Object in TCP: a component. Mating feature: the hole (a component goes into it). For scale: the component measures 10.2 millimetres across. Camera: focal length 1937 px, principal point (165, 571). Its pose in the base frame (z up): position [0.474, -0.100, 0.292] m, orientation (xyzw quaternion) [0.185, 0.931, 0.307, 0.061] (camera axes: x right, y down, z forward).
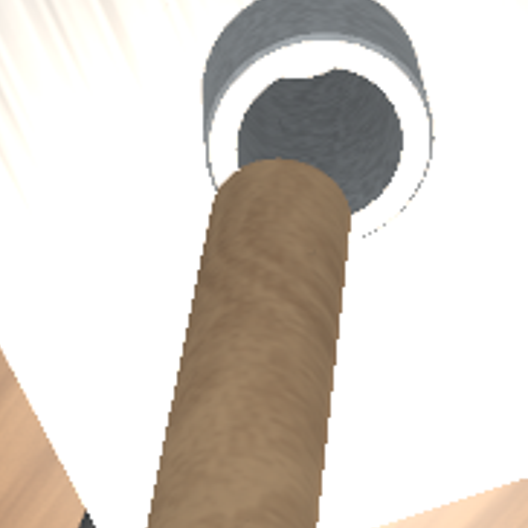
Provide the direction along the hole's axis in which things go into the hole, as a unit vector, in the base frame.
[0.00, 0.00, -1.00]
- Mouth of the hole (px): (319, 146)
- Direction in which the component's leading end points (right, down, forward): [0.13, -0.69, 0.71]
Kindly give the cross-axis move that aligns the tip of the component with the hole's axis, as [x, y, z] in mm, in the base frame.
[-4.0, -1.7, 0.0]
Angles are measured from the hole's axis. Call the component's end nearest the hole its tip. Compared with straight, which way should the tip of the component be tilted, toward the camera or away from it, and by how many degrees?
Away from the camera, 7°
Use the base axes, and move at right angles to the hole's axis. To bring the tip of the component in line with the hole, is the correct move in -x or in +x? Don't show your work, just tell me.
-x
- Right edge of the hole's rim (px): (402, 134)
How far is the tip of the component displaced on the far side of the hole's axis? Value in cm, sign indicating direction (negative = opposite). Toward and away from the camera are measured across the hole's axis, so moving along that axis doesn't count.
0.25
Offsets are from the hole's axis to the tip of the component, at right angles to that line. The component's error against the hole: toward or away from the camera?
Away
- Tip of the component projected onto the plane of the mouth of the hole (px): (276, 185)
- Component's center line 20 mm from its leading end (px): (253, 394)
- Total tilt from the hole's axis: 11°
